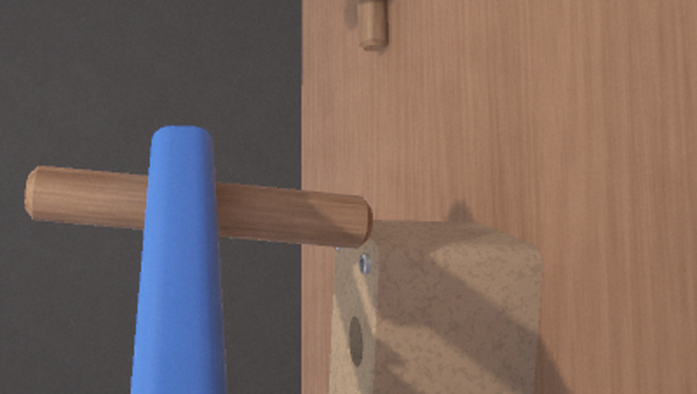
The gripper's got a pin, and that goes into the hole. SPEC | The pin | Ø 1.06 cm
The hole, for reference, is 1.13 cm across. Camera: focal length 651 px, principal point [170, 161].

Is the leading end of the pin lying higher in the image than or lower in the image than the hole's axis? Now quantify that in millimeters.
higher, 25 mm
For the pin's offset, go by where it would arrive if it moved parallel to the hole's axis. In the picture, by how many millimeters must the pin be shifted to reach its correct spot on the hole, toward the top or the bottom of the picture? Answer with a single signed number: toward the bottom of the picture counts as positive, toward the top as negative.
+25 mm
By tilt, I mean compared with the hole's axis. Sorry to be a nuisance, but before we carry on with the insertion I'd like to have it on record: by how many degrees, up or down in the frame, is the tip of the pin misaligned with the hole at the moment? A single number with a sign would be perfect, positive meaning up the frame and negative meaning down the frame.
-4°
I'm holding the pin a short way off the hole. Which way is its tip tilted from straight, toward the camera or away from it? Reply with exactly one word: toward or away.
away
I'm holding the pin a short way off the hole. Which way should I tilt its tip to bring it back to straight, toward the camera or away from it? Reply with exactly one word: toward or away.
toward
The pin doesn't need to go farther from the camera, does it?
Yes, it does.
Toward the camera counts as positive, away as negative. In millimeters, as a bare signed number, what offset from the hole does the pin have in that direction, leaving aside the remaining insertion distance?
25
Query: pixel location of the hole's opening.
[355, 341]
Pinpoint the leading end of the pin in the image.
[366, 222]
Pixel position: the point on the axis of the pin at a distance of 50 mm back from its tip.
[115, 199]
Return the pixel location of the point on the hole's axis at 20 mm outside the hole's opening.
[268, 339]
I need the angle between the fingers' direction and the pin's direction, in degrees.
90°
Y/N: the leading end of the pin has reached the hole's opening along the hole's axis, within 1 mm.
no
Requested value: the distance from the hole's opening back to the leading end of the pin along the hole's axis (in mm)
4 mm
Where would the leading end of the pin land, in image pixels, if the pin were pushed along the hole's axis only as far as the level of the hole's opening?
[386, 223]
